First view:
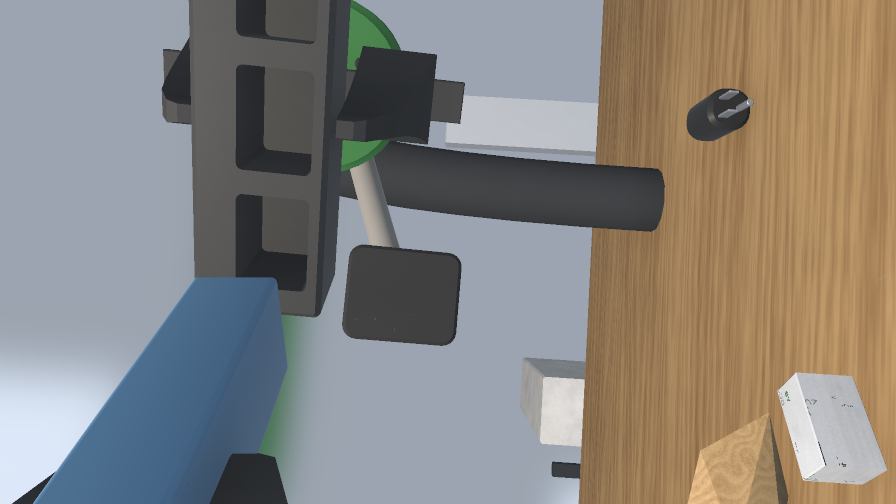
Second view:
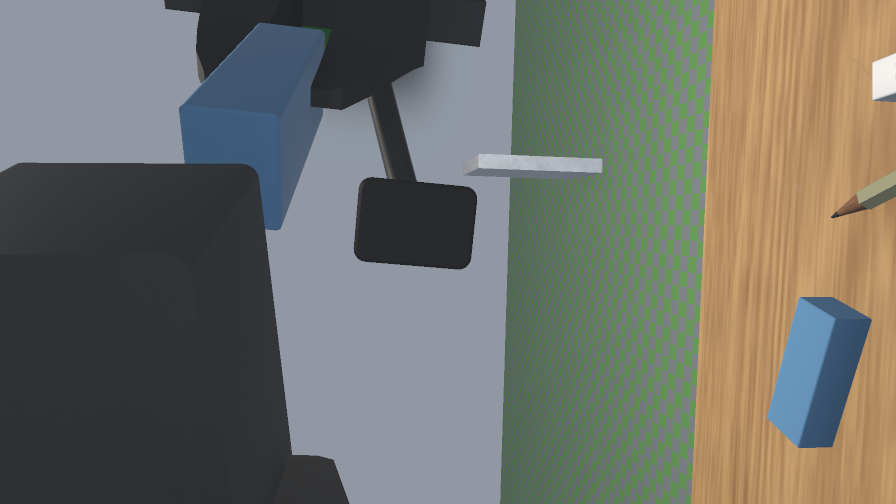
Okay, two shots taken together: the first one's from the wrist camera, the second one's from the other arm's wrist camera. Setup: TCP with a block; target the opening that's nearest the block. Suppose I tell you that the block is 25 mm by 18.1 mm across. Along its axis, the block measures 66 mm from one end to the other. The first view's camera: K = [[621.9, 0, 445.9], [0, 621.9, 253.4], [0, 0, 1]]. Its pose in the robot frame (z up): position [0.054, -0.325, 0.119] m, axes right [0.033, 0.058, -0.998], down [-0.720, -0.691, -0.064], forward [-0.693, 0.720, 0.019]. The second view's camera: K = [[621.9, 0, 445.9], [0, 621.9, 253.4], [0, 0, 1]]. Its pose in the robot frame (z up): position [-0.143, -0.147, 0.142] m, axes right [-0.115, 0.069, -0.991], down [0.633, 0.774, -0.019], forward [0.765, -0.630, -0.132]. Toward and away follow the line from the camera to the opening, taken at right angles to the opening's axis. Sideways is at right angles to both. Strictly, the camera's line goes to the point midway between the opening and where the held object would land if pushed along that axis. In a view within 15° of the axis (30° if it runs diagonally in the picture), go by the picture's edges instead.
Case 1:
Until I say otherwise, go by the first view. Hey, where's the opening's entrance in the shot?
[271, 244]
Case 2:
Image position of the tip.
[242, 324]
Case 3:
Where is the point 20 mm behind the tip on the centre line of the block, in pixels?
[215, 379]
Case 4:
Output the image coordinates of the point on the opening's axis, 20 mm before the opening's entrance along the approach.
[252, 271]
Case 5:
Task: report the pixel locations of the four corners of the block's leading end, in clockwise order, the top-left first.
[196, 278], [274, 278], [286, 367], [213, 367]
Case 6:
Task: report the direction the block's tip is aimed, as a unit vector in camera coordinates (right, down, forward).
[-0.02, -0.44, 0.90]
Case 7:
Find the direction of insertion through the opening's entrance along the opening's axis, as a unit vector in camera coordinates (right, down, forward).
[-0.03, -0.33, 0.94]
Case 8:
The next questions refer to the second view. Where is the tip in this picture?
[232, 172]
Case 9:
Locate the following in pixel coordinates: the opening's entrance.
[187, 289]
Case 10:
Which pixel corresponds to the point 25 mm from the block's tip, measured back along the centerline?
[260, 125]
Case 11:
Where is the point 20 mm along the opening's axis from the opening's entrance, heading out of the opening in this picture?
[223, 237]
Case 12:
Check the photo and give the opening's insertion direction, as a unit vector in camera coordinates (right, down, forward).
[0.04, 0.44, -0.90]
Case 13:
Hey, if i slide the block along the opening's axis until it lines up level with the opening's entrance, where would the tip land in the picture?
[179, 234]
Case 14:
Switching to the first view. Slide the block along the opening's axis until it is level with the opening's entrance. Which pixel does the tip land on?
[272, 277]
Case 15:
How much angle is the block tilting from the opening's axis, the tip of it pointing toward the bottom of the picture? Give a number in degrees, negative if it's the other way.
-7
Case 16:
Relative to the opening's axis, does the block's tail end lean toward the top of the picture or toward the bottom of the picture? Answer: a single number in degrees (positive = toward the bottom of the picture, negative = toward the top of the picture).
7
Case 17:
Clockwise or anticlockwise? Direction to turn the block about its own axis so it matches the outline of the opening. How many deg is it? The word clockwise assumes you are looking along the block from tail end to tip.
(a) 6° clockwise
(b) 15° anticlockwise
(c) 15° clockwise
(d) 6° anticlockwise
a
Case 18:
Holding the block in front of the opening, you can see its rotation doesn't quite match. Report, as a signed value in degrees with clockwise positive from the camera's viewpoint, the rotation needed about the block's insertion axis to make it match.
+6 degrees
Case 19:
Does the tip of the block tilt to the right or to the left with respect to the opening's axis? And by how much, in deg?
1° right
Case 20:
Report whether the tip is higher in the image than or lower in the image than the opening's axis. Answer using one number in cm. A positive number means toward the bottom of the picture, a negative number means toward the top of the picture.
0.9
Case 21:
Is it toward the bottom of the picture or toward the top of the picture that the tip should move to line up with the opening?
up
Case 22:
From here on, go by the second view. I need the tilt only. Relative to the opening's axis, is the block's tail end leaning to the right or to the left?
left
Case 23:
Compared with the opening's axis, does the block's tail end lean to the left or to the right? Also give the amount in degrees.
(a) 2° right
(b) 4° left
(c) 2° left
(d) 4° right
b
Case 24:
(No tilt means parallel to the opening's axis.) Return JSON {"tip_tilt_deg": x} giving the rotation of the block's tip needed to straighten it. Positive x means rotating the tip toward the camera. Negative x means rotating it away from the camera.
{"tip_tilt_deg": 5}
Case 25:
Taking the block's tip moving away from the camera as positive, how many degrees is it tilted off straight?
5°
